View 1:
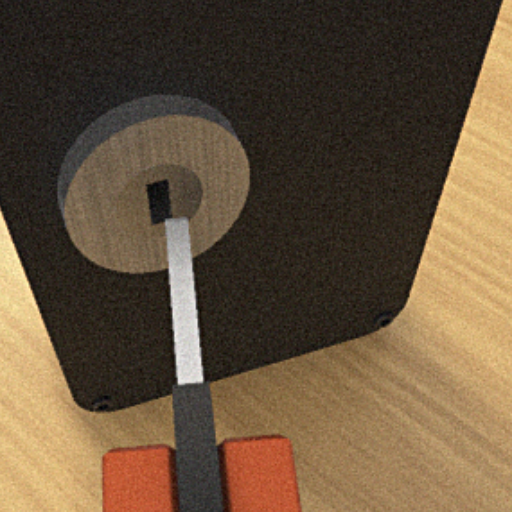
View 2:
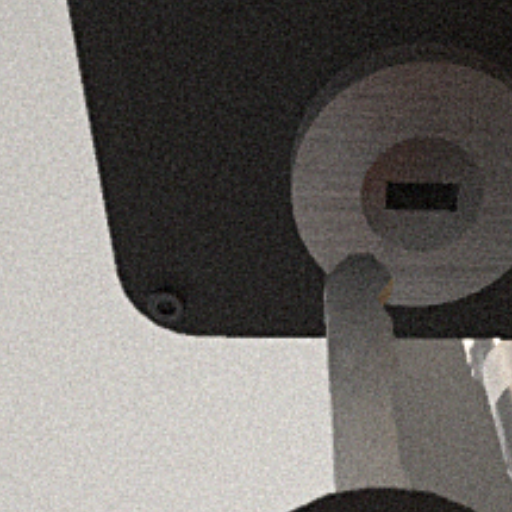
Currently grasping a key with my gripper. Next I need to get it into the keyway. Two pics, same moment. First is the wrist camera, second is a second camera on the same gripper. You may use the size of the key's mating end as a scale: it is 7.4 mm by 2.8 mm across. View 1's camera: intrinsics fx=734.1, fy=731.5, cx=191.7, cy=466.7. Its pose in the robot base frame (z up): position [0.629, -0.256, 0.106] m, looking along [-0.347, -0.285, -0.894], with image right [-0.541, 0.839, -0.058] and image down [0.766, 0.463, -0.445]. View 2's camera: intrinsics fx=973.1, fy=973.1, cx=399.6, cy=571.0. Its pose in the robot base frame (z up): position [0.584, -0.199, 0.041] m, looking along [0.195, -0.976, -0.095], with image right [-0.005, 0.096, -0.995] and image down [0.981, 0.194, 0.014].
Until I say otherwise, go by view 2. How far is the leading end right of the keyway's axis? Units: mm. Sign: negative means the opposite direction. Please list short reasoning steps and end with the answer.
Leading end at (360,263), keyway at (422,196)
Gap along the axis ≈ 12.1 mm
Pushed straight in, it lands at (355,199)
Its miss has a component of 66.9 px left
Scale that way ≈ 9.26 px/mm
Offset = 66.9 / 9.26 = 7.2 mm
Answer: -7.2
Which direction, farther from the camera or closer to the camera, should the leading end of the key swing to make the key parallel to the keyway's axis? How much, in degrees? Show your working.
Leading end at (360,263)
20 mm back along its center line: (372,430)
If it were straight, that would be at (370,395)
The difference has a component of 40.1 px farther from the camera
At about 8.52 px/mm, that's 40.1 / 8.52 = 4.7 mm
Its tail end leans asin(4.7 / 20) = 14° that way, so its leading end points closer to the camera
Answer: farther, 14°
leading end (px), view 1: (176,224)
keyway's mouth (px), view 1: (159,202)
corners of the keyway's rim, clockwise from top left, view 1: (145,184), (167,178), (172,219), (151,225)
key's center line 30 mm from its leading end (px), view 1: (194,424)
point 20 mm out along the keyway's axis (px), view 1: (202,304)
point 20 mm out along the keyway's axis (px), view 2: (440,307)
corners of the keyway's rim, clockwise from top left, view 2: (386,181), (459,182), (456,211), (385,209)
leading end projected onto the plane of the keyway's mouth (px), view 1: (150,163)
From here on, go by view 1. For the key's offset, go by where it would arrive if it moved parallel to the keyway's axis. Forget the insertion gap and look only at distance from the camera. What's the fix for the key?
Move it away from the camera.
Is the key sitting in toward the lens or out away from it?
in
